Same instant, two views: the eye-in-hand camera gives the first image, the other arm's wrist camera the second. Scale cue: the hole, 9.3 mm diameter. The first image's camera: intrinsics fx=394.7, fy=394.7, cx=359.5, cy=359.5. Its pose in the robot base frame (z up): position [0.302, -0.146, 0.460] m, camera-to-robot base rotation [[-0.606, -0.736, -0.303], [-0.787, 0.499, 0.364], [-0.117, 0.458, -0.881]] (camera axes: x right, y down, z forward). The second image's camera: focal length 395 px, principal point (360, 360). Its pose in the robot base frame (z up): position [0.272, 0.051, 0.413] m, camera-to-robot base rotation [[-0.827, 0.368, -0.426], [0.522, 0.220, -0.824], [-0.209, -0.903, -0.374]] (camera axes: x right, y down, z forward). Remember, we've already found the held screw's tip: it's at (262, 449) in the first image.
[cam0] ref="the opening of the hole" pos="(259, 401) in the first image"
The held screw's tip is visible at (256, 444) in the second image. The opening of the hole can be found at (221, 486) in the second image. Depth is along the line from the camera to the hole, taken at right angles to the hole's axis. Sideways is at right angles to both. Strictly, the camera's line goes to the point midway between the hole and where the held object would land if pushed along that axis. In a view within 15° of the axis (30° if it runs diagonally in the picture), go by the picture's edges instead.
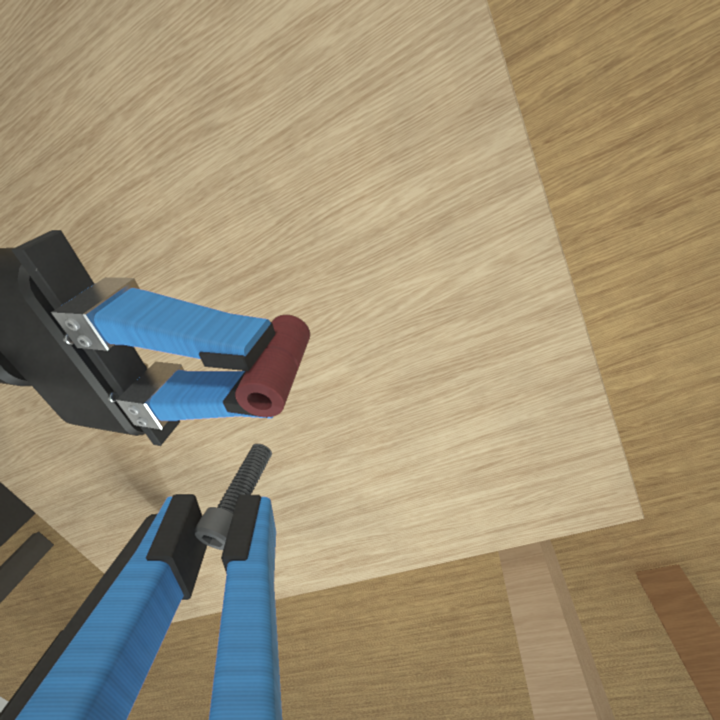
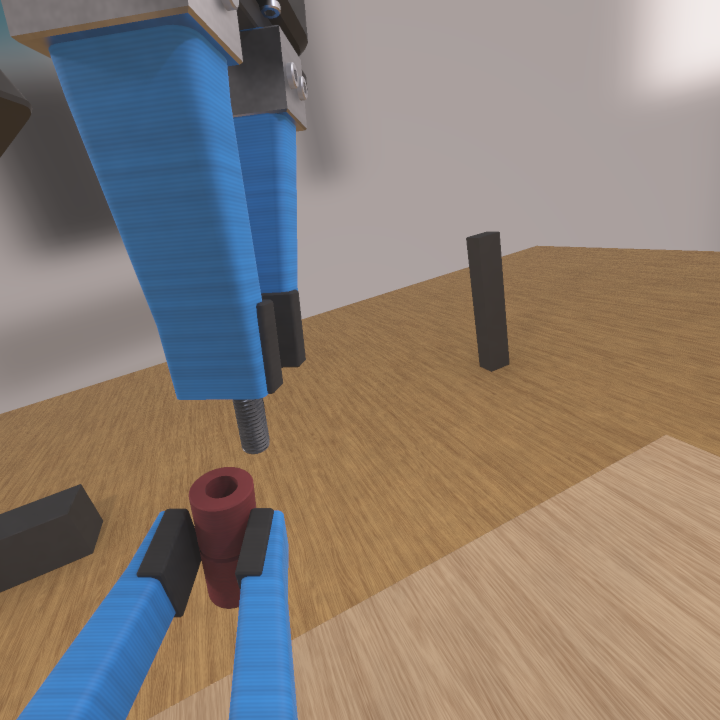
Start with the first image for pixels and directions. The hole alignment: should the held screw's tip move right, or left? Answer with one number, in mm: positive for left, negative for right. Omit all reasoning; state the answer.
7.5
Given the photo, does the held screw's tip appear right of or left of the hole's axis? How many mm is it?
Right, 7.5 mm
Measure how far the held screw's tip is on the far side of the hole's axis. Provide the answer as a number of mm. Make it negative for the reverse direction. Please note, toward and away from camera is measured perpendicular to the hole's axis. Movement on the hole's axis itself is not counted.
7.9
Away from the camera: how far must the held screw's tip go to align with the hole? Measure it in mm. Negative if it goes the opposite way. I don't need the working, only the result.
-7.9
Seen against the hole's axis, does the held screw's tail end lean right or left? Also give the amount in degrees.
Left, 7 degrees
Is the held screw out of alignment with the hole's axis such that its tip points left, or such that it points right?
Right
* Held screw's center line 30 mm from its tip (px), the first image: (218, 530)
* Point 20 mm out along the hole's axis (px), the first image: (239, 446)
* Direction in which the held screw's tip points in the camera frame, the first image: [0.27, -0.64, 0.72]
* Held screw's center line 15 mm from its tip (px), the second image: (248, 404)
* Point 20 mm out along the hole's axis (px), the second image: (213, 430)
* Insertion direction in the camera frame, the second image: [-0.03, 0.91, 0.42]
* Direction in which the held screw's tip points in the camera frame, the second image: [-0.01, 0.84, 0.54]
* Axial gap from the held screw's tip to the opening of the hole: 13.4 mm
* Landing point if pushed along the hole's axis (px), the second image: (259, 481)
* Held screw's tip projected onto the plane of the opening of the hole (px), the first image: (273, 420)
